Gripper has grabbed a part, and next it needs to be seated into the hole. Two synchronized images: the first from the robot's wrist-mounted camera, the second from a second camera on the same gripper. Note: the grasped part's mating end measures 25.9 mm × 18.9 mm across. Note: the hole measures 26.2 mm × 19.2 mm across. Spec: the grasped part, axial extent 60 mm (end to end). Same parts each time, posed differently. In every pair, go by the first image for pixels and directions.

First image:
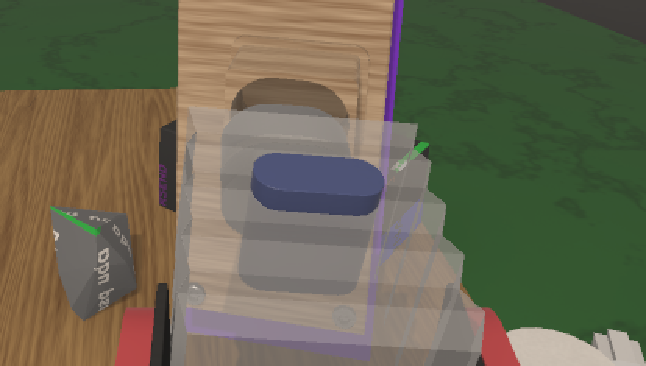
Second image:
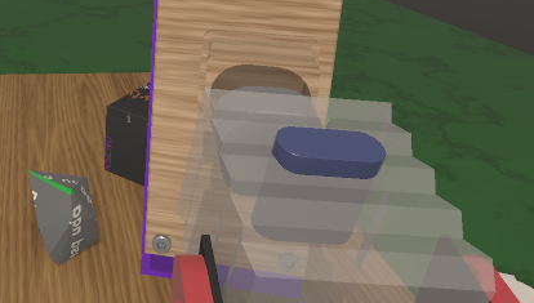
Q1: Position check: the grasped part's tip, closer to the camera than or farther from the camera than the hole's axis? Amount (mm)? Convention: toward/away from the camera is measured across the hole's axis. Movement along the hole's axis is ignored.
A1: 0.0 mm
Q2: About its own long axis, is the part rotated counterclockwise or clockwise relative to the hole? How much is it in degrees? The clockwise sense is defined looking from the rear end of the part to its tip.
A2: 5° clockwise
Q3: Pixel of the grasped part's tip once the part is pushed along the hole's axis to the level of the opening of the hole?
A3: (288, 120)

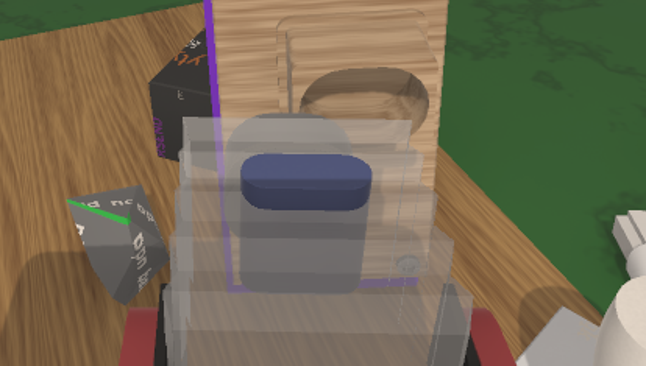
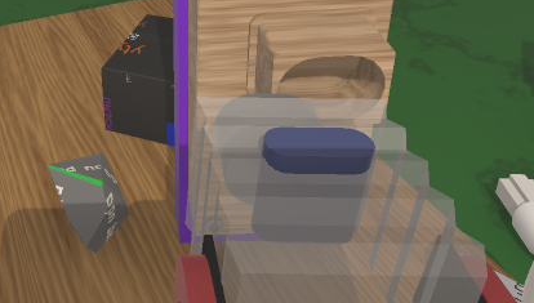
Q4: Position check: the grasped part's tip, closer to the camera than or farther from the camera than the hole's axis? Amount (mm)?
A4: 6.2 mm farther
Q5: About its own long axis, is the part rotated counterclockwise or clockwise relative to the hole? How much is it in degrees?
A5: 4° clockwise
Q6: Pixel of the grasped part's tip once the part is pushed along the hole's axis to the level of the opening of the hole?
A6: (287, 147)

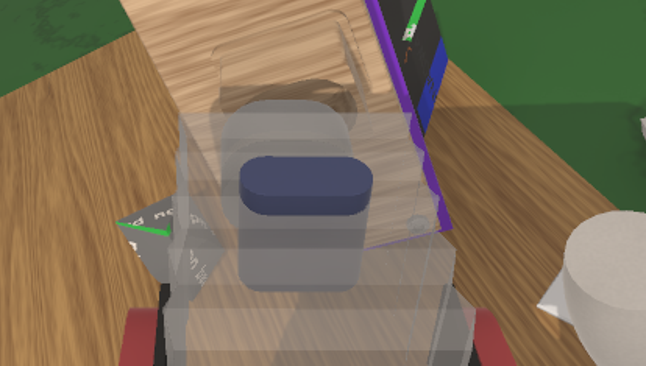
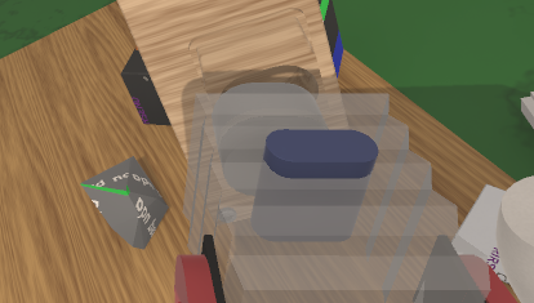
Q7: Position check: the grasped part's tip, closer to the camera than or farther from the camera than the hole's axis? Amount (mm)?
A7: 3.3 mm closer
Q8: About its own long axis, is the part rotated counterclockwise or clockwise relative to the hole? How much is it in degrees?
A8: 21° clockwise
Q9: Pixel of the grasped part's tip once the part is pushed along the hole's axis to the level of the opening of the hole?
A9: (281, 108)

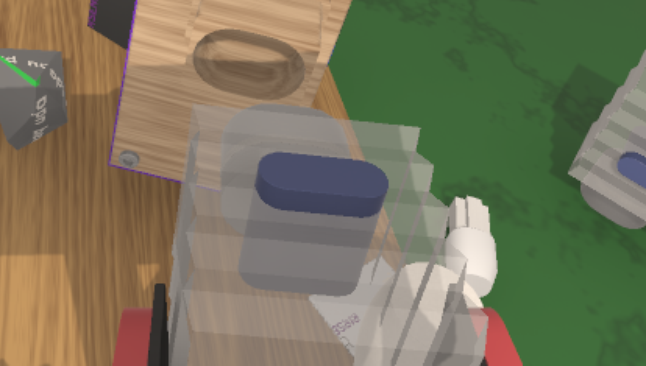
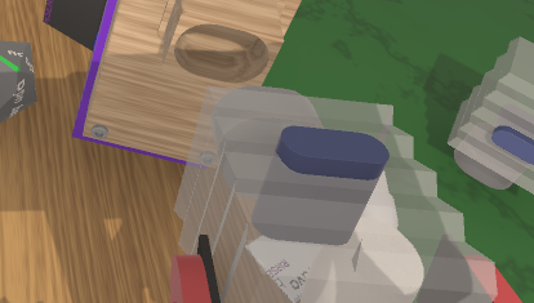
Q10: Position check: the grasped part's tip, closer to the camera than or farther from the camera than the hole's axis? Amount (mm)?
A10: 0.2 mm farther
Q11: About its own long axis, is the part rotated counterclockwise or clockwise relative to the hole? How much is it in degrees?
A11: 4° counterclockwise
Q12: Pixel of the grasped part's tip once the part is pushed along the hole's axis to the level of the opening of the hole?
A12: (289, 72)

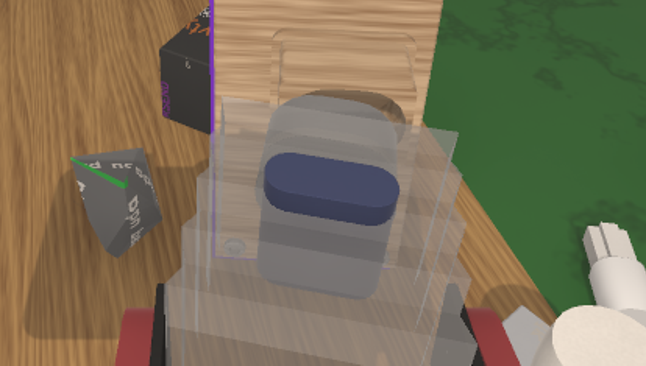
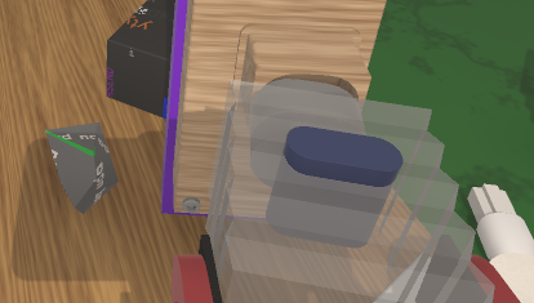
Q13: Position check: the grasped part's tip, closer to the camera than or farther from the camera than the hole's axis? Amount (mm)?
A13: 5.8 mm closer
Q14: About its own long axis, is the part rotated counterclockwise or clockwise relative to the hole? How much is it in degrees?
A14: 2° clockwise
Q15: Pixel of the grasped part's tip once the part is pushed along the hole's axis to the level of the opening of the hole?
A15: (330, 104)

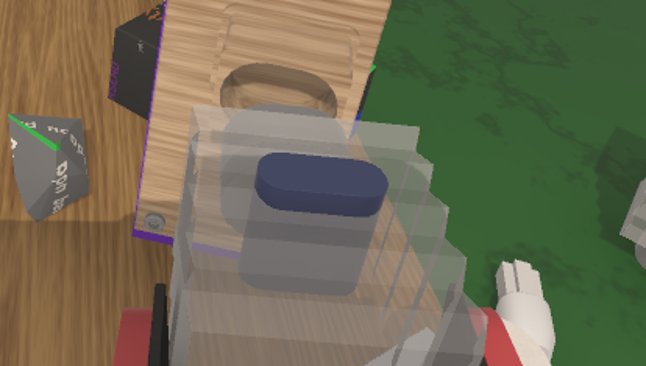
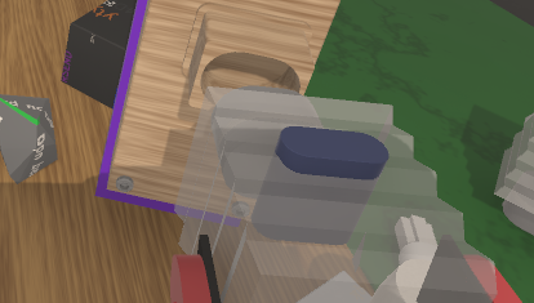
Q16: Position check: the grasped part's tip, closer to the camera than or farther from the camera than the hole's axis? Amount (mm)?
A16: 0.3 mm farther
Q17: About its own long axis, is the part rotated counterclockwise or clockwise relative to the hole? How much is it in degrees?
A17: 2° counterclockwise
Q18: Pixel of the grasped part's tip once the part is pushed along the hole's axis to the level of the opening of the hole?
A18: (286, 105)
